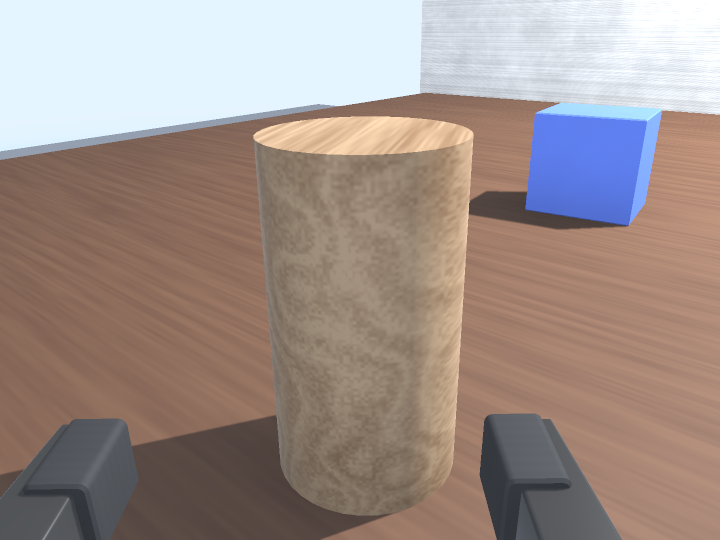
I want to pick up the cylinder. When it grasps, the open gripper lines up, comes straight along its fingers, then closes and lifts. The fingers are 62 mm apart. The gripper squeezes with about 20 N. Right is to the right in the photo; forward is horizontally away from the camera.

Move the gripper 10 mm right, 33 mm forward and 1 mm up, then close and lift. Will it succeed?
No

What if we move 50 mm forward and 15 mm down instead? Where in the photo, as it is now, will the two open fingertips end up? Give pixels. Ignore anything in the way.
(209, 370) and (441, 367)

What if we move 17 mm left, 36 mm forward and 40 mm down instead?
(145, 482) and (381, 479)
